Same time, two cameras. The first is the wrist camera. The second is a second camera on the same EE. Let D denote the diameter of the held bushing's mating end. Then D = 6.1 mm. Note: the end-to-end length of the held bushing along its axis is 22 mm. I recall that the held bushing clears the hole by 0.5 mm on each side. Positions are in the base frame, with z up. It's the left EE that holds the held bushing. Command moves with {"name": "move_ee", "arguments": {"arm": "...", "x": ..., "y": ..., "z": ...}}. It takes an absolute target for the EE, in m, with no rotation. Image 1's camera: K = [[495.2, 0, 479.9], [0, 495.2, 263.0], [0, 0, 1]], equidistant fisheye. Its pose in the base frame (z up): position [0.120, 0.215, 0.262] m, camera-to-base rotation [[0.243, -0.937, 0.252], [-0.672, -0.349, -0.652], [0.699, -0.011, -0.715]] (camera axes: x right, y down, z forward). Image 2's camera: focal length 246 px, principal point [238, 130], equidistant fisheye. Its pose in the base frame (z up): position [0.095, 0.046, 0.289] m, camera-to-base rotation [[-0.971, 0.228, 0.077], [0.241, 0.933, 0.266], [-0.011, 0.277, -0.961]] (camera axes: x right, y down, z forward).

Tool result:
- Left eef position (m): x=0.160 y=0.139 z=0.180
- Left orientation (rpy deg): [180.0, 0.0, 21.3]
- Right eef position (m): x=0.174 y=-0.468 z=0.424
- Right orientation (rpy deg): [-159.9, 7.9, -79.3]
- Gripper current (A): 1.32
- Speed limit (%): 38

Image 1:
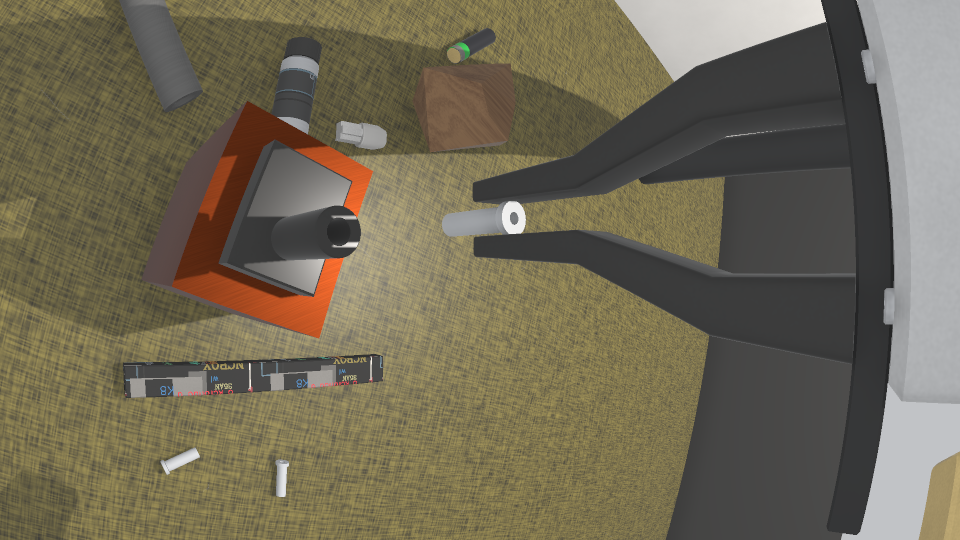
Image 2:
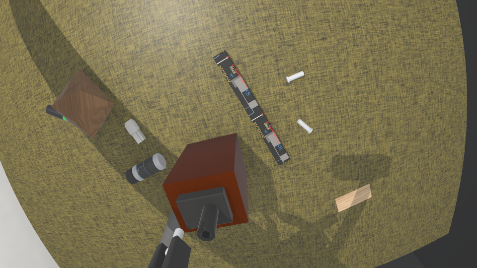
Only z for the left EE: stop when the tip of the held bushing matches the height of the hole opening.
{"name": "move_ee", "arguments": {"arm": "left", "x": 0.160, "y": 0.139, "z": 0.161}}
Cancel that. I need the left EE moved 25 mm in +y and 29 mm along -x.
{"name": "move_ee", "arguments": {"arm": "left", "x": 0.131, "y": 0.164, "z": 0.180}}
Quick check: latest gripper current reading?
1.32 A
